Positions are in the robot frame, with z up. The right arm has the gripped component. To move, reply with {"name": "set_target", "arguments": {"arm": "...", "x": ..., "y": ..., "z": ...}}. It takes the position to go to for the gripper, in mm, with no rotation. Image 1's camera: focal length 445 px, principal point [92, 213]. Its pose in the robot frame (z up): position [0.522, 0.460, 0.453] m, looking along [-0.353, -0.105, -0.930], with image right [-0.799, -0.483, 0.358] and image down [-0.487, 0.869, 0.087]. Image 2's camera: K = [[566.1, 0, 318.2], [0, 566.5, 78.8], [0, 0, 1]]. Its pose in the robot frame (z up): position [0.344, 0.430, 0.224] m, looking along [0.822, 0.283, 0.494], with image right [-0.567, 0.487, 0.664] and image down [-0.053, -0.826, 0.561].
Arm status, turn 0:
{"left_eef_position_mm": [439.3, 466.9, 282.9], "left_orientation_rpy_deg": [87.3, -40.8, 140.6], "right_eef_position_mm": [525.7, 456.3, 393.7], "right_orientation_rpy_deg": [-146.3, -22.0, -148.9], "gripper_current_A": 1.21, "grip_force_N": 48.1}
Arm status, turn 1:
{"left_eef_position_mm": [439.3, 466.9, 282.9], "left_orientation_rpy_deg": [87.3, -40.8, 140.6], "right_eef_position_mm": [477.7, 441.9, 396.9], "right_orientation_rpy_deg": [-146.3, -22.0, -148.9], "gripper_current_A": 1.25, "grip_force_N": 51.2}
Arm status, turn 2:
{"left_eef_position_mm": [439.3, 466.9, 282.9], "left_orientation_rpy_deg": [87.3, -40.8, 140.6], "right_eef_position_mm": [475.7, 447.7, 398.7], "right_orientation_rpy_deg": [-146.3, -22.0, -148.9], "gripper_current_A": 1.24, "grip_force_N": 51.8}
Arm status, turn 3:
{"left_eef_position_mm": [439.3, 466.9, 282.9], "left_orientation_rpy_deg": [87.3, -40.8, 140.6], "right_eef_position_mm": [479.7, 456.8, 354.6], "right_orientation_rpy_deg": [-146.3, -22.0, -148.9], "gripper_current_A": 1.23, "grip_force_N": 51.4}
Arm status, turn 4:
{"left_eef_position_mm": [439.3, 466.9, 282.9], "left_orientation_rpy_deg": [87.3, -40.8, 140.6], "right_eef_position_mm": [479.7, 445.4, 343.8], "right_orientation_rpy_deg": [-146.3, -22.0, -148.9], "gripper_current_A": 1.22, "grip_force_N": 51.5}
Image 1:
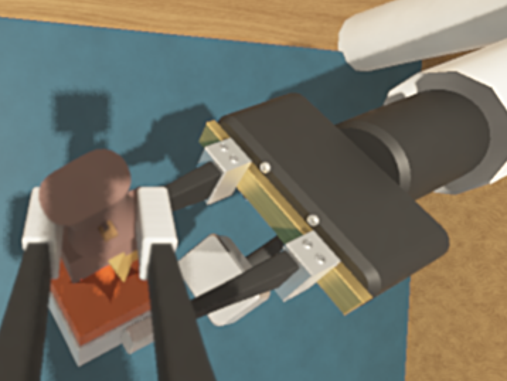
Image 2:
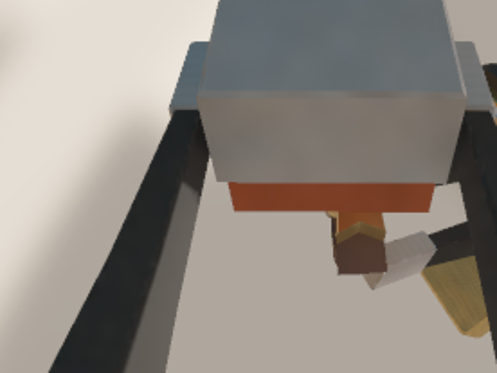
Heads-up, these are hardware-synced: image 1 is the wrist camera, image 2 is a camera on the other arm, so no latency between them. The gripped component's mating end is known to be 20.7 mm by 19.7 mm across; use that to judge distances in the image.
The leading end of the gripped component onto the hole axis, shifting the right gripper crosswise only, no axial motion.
{"name": "set_target", "arguments": {"arm": "right", "x": 484.1, "y": 442.3, "z": 339.1}}
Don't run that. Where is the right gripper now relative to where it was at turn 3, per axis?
[0.0, -11.4, -10.8]
